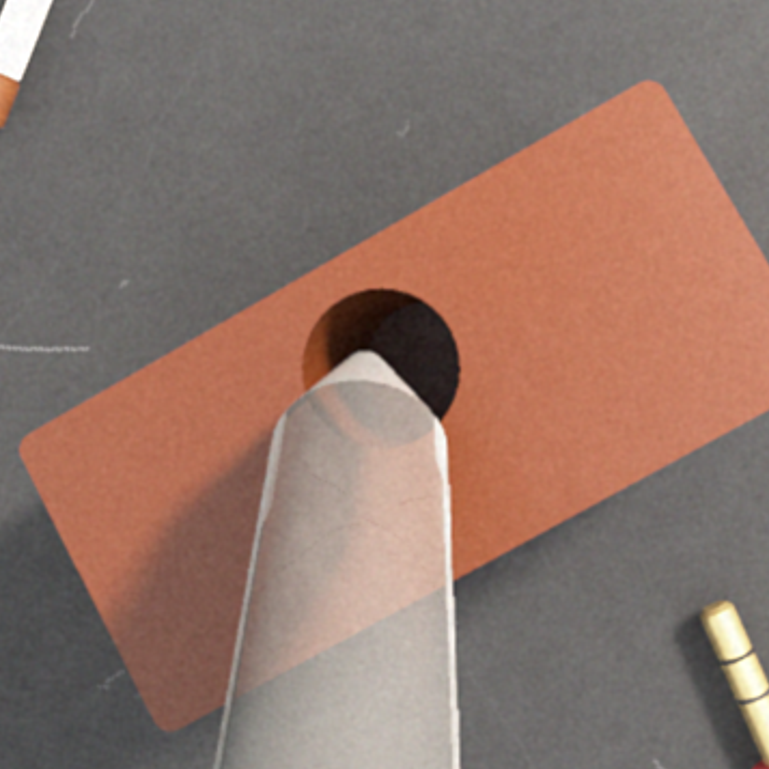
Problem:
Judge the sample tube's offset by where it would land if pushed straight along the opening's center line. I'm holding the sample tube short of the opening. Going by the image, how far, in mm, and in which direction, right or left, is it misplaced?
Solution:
1.8 mm, left

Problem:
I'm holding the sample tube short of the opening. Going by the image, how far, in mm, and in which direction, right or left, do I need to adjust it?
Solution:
1.8 mm, right

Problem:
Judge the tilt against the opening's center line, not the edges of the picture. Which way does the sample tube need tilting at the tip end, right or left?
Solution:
Right

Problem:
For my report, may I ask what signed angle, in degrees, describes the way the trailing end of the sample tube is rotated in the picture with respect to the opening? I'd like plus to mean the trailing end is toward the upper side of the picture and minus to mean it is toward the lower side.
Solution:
-31.6°

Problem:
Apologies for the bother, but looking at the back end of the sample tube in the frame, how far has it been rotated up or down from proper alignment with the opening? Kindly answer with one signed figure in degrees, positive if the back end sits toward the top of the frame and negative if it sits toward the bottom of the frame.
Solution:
-31.6°
